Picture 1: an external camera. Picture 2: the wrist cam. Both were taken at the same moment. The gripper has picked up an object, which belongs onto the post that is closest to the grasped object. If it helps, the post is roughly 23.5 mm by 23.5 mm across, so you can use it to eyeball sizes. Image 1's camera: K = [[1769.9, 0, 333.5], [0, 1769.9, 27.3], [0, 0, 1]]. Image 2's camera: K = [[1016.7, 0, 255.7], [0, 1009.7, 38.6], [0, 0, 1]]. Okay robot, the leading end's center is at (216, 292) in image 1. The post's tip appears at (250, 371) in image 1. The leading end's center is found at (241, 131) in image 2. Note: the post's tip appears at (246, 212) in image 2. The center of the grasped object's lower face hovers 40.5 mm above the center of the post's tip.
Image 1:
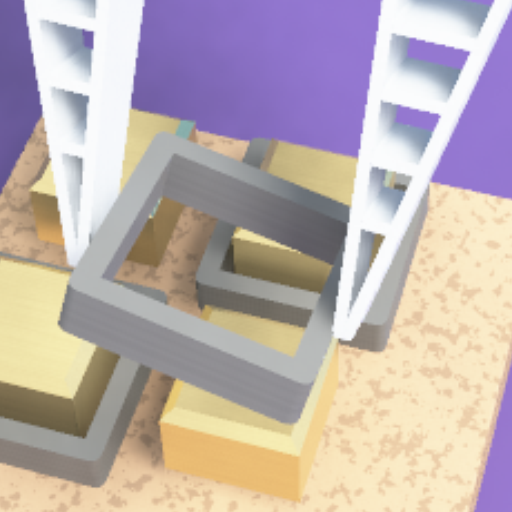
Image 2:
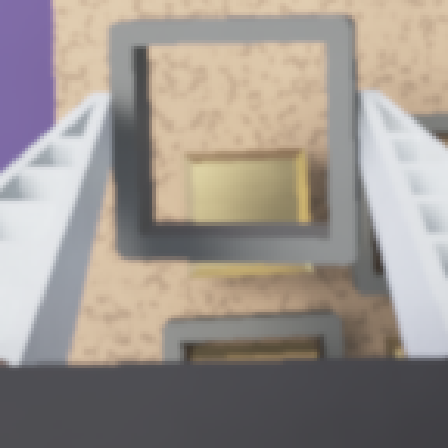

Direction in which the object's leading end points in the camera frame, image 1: [-0.26, 0.75, 0.60]
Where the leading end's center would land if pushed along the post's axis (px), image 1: (228, 441)
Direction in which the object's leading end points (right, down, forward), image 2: [0.18, -0.06, 0.98]
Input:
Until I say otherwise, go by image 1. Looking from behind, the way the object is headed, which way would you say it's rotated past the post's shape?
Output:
Clockwise.
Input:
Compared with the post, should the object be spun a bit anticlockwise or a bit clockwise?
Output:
anticlockwise
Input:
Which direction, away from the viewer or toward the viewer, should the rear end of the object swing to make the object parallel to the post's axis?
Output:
Toward
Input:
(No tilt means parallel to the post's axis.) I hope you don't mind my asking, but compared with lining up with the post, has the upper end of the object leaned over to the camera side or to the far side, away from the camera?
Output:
Far side
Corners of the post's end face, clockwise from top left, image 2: (192, 163), (295, 158), (301, 262), (197, 268)
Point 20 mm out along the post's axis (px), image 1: (246, 300)
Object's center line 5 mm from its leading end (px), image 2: (235, 137)
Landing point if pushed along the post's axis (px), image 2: (240, 142)
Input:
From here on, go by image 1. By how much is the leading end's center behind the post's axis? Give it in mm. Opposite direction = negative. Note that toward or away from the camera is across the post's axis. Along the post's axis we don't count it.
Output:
-13
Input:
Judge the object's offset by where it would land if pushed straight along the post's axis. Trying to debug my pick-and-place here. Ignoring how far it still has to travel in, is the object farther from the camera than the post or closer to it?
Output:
Closer
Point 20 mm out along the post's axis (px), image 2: (247, 216)
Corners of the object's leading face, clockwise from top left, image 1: (147, 170), (364, 259), (295, 429), (53, 329)
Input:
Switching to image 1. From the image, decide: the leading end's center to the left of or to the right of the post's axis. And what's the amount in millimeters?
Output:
4 mm left
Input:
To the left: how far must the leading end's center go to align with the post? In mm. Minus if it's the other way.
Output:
-4
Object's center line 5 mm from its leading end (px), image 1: (224, 268)
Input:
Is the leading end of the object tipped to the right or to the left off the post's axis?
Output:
Left
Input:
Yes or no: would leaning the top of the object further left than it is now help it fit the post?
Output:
yes
